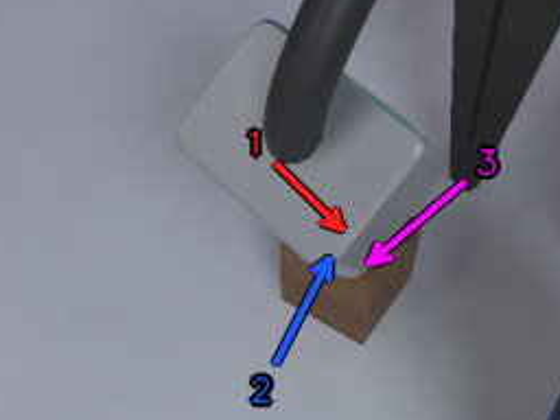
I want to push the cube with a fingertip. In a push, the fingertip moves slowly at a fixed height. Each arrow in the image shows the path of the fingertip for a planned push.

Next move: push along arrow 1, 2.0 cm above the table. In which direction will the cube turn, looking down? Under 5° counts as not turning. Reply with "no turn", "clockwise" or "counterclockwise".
clockwise
